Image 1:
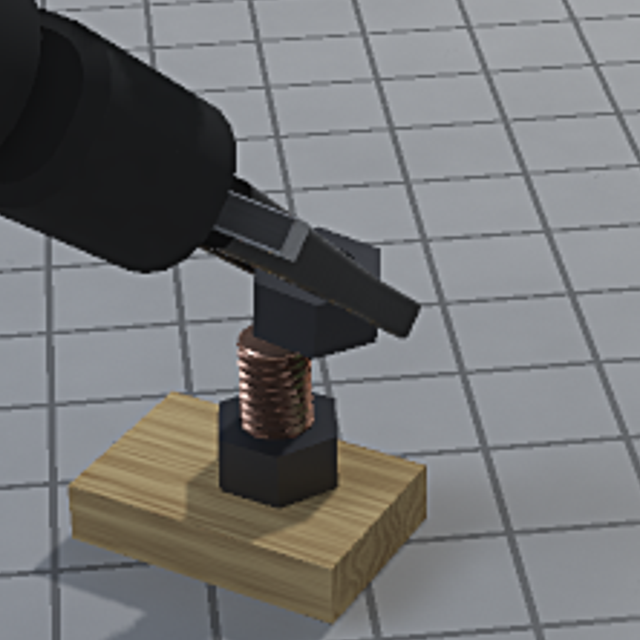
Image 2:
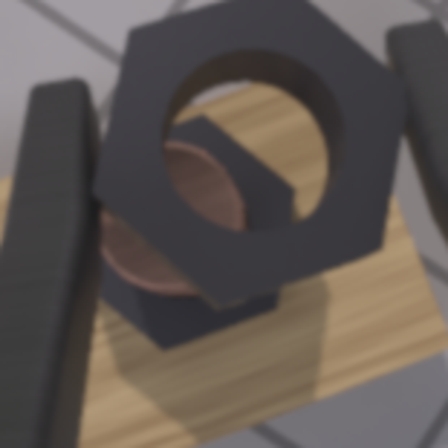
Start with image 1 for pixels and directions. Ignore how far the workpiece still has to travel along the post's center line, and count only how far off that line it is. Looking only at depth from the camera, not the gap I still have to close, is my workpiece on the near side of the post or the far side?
It's on the near side.
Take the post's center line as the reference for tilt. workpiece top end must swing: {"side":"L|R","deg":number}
{"side":"L","deg":4}
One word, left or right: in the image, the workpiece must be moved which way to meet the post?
left
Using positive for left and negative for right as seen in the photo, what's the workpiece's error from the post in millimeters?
-11.0 mm
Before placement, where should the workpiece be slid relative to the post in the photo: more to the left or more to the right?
It should be slid more to the left.
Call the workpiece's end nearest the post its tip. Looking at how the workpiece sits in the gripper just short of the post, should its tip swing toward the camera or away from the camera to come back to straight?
Its tip should swing 3° toward the camera.
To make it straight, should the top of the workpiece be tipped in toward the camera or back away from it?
It should be tipped 3 degrees back away from the camera.
